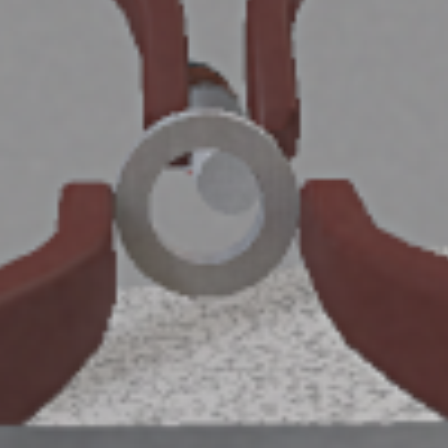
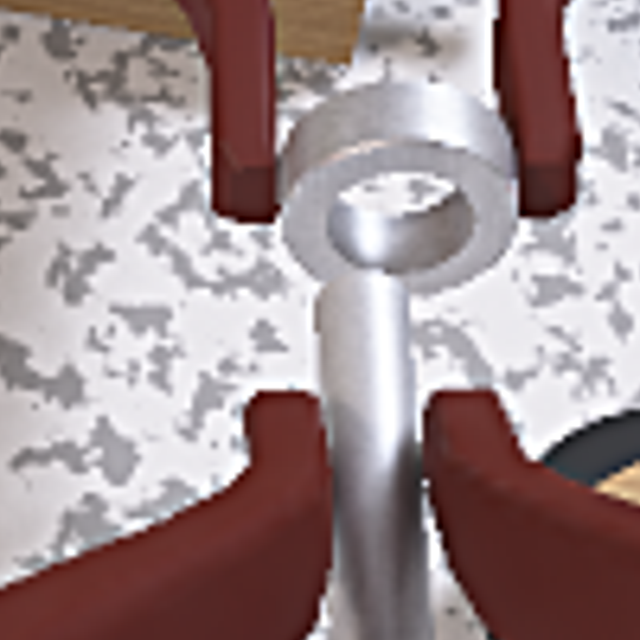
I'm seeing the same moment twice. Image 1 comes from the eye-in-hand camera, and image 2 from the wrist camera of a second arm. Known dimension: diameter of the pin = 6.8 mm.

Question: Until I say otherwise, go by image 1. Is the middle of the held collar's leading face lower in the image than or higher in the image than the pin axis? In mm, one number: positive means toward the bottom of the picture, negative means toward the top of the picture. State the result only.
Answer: +0.6
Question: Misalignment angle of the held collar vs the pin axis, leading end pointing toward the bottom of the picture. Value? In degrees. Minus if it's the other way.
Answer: 0
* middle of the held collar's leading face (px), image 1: [203, 198]
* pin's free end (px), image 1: [231, 181]
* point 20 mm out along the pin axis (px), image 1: [245, 210]
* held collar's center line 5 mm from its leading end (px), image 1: [206, 205]
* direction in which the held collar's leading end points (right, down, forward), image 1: [0.02, -0.19, 0.98]
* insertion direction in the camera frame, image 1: [0.02, -0.19, 0.98]
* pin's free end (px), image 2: [362, 303]
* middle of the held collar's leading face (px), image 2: [400, 224]
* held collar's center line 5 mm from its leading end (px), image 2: [397, 174]
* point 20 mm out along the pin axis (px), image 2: [350, 102]
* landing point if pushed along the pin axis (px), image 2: [406, 307]
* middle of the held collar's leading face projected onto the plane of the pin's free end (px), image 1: [199, 187]
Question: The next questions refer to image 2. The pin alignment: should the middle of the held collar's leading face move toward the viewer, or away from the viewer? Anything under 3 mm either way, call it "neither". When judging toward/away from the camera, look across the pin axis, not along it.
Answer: neither
